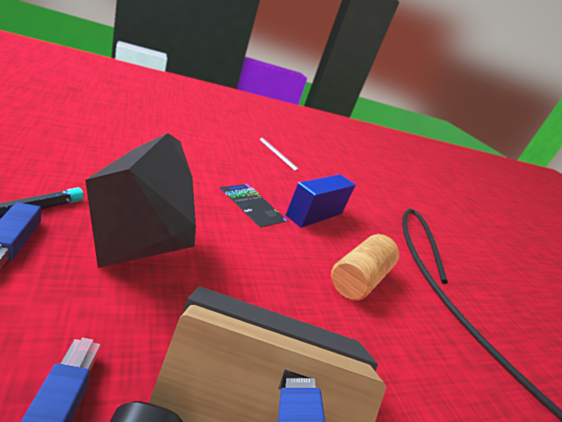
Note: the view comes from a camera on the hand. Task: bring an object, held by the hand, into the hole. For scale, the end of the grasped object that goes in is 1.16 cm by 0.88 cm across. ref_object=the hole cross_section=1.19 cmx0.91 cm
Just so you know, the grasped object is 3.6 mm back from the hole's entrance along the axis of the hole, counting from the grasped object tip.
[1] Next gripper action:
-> Swing the object's back end 6° right, pivoting on its tip. Twist it 21° clockwise, as seen from its back end. Move the object 1.5 mm left. Then push it straight in.
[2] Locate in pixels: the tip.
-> (300, 386)
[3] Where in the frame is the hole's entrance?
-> (296, 384)
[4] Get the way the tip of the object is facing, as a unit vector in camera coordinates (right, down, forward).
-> [0.05, 0.04, 1.00]
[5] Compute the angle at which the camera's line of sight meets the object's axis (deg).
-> 24°
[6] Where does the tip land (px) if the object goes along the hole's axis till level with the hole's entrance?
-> (299, 382)
